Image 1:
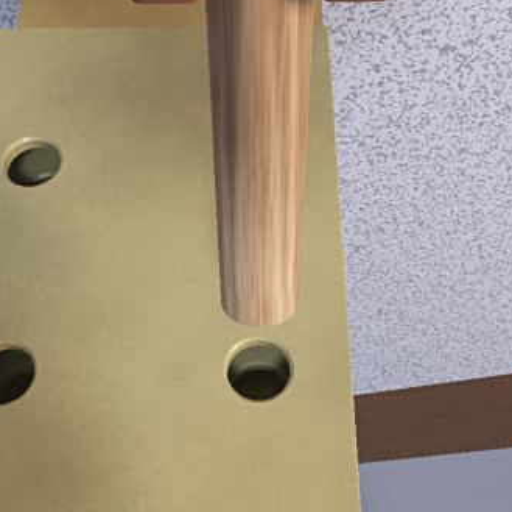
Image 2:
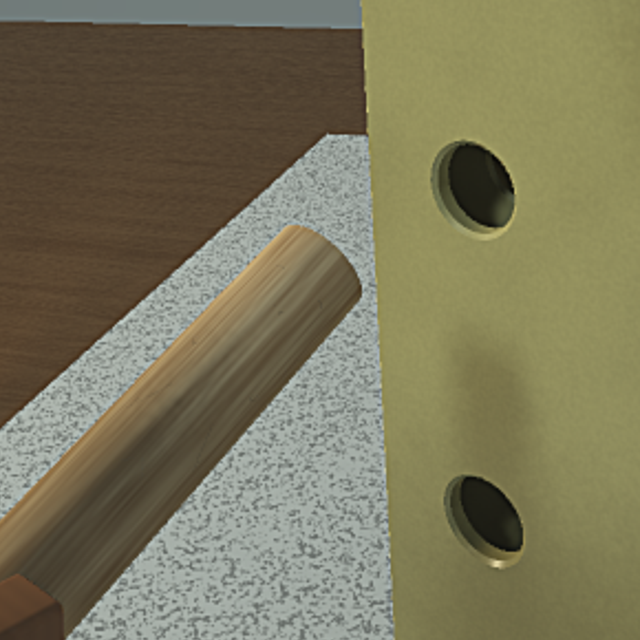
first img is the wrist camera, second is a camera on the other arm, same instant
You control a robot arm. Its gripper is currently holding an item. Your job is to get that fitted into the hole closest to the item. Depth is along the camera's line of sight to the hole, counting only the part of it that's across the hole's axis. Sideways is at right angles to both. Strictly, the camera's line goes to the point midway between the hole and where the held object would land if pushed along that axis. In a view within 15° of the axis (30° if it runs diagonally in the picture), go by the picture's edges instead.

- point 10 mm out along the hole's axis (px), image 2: (432, 211)
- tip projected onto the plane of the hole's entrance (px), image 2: (468, 188)
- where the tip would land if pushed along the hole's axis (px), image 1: (261, 369)
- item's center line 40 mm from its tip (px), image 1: (259, 77)
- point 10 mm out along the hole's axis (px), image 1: (257, 351)
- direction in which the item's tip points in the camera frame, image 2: [0.61, -0.54, 0.57]
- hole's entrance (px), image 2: (472, 190)
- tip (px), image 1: (259, 300)
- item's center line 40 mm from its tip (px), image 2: (102, 503)
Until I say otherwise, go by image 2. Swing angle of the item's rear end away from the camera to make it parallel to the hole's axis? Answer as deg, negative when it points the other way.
-13
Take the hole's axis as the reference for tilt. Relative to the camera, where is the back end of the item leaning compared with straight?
Away from the camera
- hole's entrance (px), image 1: (258, 368)
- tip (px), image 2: (320, 265)
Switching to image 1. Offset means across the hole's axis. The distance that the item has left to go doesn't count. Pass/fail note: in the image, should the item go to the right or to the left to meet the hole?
To the left
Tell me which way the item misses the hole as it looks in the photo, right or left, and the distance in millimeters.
Right, 0.7 millimeters
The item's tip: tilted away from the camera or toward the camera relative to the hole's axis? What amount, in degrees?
toward, 22°
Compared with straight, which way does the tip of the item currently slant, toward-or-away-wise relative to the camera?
Toward the camera
